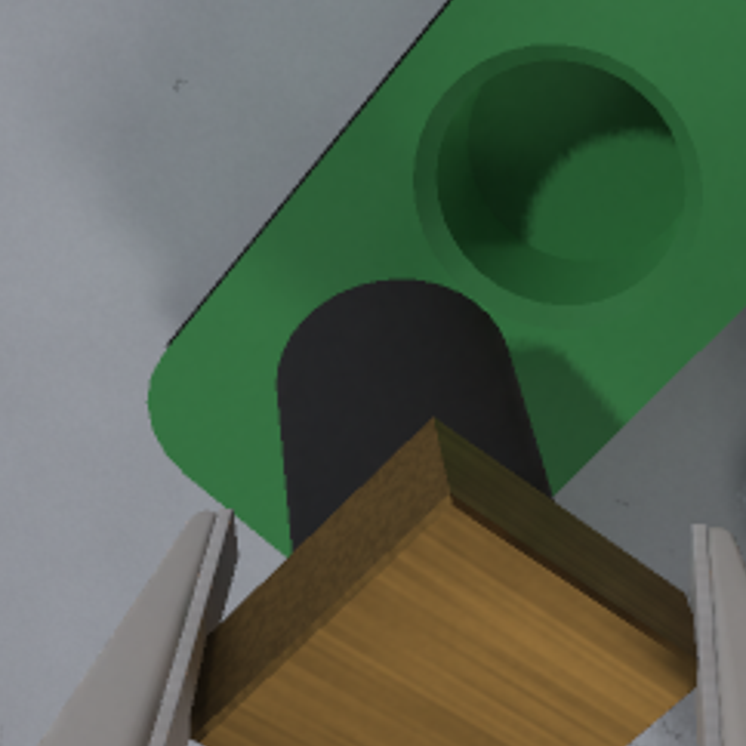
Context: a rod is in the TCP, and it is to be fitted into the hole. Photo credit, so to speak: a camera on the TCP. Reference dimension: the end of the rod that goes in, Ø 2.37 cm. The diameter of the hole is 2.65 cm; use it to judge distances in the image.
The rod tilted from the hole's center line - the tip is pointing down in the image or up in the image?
up

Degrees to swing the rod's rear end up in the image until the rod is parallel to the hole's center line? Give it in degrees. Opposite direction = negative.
11

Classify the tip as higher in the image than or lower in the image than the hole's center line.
lower

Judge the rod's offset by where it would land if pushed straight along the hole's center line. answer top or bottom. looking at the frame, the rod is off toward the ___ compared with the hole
bottom

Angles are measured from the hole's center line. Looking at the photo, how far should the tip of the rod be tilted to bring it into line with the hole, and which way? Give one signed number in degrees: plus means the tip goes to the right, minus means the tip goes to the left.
20°

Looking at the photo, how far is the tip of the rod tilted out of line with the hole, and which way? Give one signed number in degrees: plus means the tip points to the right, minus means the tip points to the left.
-20°

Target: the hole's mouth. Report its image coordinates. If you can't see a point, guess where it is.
(556,191)

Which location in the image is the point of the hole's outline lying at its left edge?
(432,186)

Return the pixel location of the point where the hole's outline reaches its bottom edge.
(557,311)

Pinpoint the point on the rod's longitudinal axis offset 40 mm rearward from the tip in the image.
(447,645)

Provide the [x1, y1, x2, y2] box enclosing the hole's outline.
[432, 64, 682, 311]

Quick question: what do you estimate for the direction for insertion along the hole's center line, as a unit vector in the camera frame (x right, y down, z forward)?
[0.16, -0.40, 0.90]

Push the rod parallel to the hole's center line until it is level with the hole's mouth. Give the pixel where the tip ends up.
(432,327)

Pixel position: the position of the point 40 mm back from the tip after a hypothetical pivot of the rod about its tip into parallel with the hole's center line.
(267,571)
